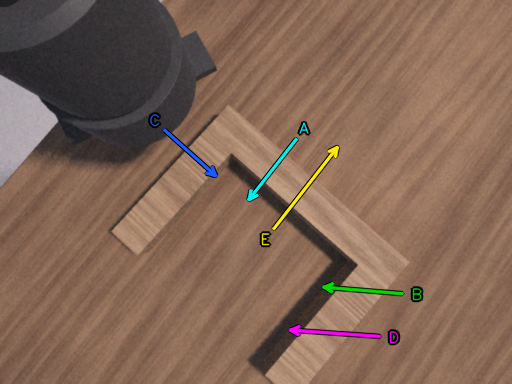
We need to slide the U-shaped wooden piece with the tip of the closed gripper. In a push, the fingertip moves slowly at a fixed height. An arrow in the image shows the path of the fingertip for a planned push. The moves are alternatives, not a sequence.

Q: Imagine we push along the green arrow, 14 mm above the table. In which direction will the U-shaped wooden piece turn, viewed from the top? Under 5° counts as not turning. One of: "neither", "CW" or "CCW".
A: CW

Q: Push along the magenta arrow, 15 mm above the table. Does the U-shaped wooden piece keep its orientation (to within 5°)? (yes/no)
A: no

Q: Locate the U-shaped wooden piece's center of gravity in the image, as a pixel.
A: (273, 229)
